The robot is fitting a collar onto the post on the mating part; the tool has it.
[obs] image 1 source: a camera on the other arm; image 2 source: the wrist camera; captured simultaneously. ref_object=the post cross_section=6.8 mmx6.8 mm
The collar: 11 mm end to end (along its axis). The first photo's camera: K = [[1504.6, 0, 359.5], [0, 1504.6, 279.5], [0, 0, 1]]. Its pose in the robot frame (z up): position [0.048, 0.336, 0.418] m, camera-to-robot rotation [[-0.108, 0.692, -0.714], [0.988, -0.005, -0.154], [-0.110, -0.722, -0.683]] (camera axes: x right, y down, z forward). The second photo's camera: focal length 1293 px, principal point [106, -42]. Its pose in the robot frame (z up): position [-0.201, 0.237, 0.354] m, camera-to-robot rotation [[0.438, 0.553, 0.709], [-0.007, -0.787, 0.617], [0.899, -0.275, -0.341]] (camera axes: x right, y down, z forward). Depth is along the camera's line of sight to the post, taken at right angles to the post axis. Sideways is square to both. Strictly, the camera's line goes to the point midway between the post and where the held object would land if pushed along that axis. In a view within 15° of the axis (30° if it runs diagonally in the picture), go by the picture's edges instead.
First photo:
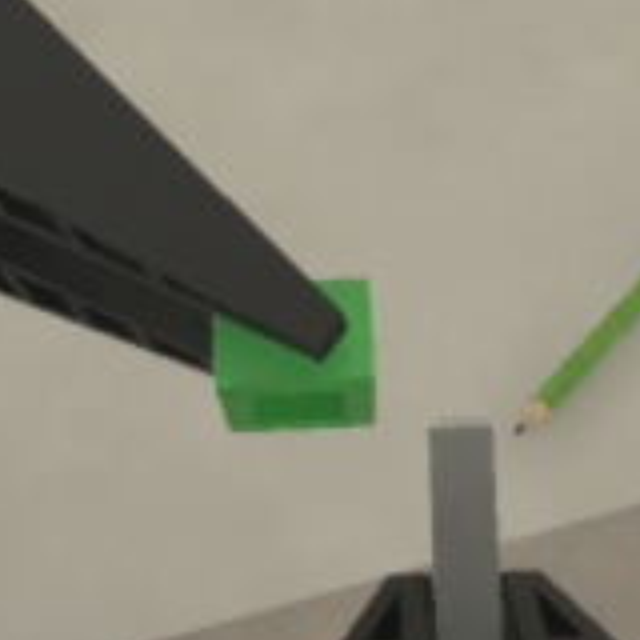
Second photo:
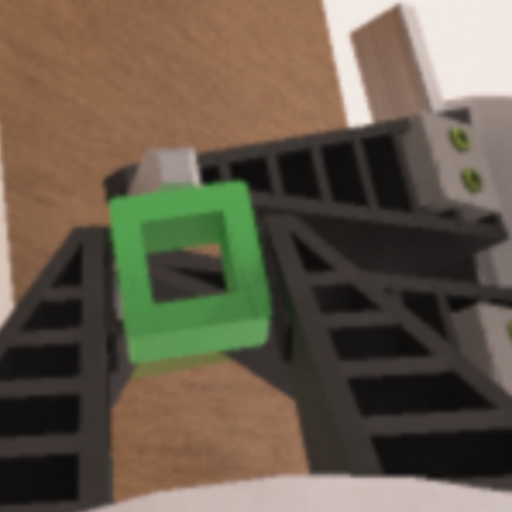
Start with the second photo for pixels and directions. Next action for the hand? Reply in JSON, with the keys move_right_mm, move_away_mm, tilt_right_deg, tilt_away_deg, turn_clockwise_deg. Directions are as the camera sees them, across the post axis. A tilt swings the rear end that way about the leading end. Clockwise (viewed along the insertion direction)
{"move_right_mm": -8.3, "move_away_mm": 15.3, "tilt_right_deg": 8, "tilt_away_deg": 7, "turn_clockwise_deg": 1}
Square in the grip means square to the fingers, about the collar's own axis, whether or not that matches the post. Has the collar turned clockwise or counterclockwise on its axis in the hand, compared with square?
counterclockwise
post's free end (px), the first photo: [458, 418]
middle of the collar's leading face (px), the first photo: [298, 407]
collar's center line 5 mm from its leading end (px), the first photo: [297, 364]
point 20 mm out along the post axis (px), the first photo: [451, 236]
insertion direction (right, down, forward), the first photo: [0.03, 0.98, -0.20]
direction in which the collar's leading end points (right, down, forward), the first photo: [0.05, 0.92, -0.38]
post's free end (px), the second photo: [175, 167]
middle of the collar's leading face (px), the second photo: [186, 287]
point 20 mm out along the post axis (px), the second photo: [208, 95]
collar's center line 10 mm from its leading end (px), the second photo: [188, 260]
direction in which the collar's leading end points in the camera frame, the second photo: [0.03, 0.53, 0.85]
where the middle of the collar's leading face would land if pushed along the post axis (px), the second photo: [183, 292]
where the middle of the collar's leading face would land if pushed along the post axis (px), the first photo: [299, 424]
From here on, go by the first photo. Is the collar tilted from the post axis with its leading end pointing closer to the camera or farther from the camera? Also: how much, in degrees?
closer, 11°
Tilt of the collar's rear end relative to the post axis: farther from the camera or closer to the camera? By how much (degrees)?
farther, 11°
